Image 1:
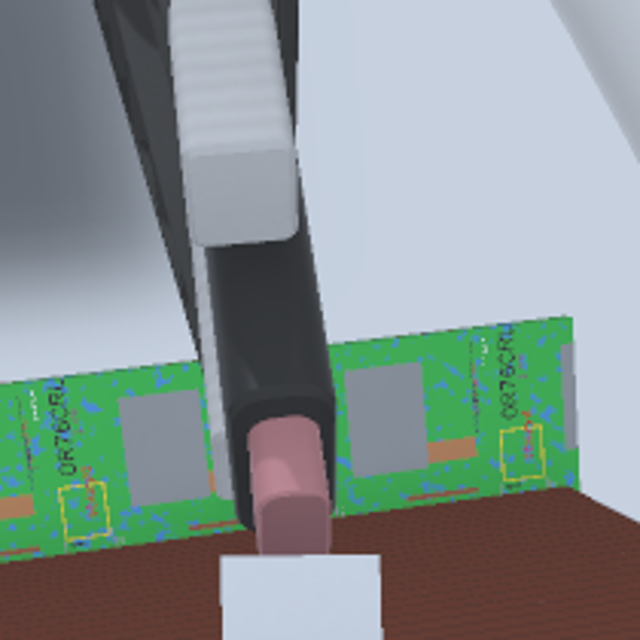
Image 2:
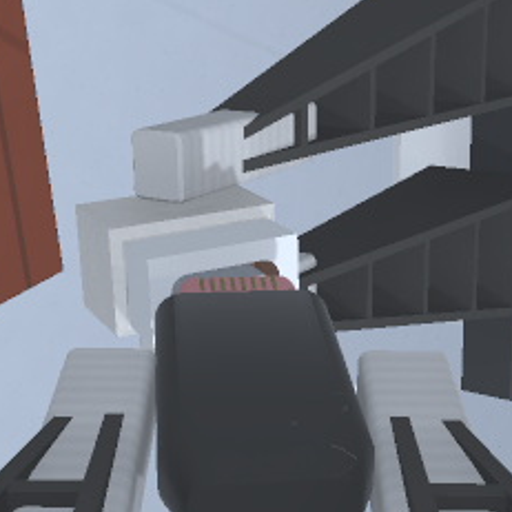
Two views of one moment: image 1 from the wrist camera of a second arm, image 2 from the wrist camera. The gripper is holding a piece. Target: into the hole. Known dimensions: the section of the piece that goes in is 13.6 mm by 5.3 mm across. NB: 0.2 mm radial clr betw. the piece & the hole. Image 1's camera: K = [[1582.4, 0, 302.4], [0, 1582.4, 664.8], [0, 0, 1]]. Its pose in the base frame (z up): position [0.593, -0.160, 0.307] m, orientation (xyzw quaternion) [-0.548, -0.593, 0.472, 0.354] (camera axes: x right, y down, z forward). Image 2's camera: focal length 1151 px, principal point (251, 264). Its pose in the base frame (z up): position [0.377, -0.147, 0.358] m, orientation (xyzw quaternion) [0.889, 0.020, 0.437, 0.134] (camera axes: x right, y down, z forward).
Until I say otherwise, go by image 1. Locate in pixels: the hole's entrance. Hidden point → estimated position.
(295, 581)
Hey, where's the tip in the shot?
(295, 545)
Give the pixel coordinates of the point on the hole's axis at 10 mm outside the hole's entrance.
(293, 450)
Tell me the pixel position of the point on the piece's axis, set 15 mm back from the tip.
(273, 385)
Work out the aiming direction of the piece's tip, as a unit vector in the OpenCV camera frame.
[0.12, 0.88, -0.47]
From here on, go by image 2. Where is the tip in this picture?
(236, 296)
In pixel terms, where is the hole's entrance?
(226, 290)
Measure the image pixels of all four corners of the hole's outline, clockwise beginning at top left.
(169, 277), (279, 257), (280, 302), (172, 323)
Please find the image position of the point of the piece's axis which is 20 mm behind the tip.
(250, 378)
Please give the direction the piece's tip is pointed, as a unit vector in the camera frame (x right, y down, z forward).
[-0.08, -0.39, 0.92]
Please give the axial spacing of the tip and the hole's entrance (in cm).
0.3
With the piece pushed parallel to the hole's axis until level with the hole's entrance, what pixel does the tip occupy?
(226, 290)
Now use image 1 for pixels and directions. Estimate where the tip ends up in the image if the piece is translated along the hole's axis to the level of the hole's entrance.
(296, 581)
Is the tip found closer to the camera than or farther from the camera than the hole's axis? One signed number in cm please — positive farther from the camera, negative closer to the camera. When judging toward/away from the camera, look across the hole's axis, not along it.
0.0
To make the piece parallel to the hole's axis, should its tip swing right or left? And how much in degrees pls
6° left
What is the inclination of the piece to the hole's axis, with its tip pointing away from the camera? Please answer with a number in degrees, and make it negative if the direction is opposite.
-20
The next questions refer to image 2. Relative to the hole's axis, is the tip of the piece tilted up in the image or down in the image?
up
